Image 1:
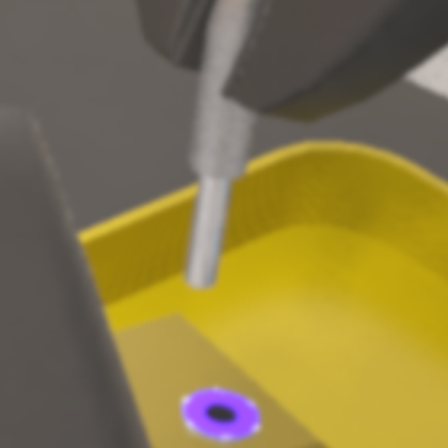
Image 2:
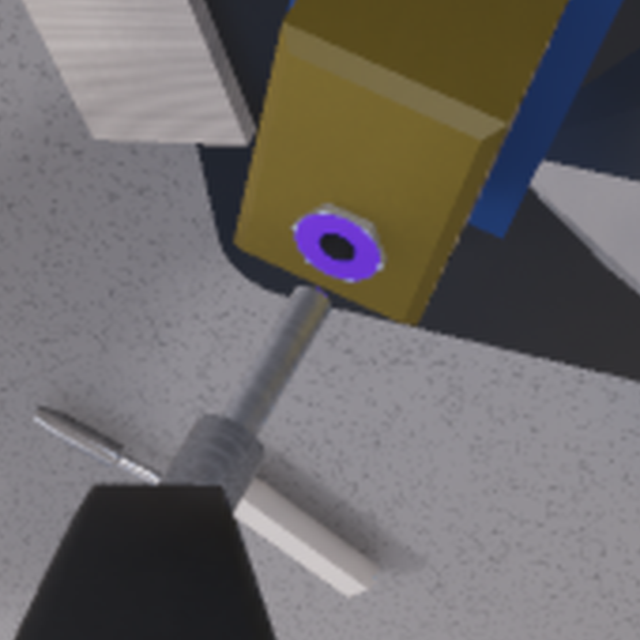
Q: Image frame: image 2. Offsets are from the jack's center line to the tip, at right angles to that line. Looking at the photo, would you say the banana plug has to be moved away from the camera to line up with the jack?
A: Yes
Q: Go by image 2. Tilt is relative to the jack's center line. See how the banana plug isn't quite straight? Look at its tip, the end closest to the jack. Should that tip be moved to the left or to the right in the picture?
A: Left
